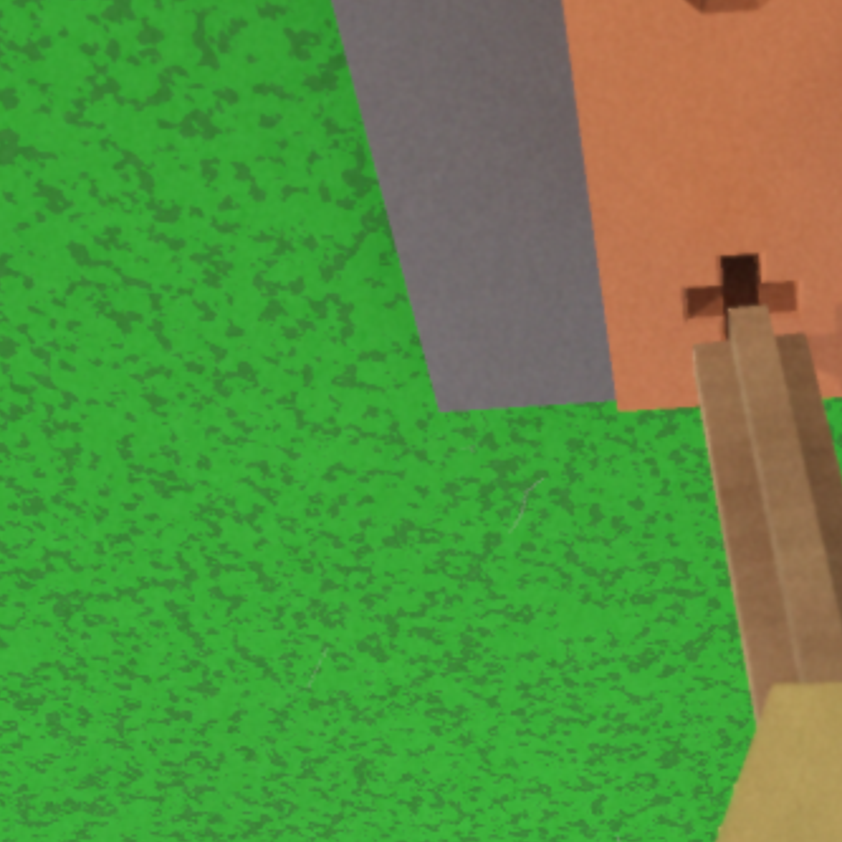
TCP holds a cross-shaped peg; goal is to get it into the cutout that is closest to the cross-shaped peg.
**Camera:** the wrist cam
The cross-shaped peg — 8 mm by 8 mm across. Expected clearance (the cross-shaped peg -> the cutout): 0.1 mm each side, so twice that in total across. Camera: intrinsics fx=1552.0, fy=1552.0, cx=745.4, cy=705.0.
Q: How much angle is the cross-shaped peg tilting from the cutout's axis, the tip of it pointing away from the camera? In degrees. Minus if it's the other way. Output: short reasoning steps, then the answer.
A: If it were straight, the cross-shaped peg would be seen about 42° from end-on
It's seen about 39° from end-on
Its back end leans 42 - 39 = 3° toward the camera, so its tip points away from the camera
Final answer: 3

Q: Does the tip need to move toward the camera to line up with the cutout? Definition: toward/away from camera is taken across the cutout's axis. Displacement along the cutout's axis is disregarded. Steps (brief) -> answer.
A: Tip at (749, 351), cutout at (742, 303)
Gap along the axis ≈ 7.3 mm
Pushed straight in, it lands at (743, 285)
Its miss has a component of 17.8 px toward the camera
Scale that way ≈ 10.76 px/mm
Offset = 17.8 / 10.76 = 1.7 mm
Final answer: No

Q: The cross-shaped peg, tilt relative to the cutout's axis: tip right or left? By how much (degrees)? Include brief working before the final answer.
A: Tip at (749, 351)
30 mm back along its center line: (817, 672)
If it were straight, that would be at (779, 692)
The difference has a component of 39.7 px right
At about 16.86 px/mm, that's 39.7 / 16.86 = 2.4 mm
Its back end leans asin(2.4 / 30) = 5° that way, so its tip points left
Final answer: Left, 5 degrees

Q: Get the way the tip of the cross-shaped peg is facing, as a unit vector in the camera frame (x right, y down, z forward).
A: [-0.13, -0.77, 0.62]

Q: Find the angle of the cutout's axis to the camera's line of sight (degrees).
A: 40 degrees
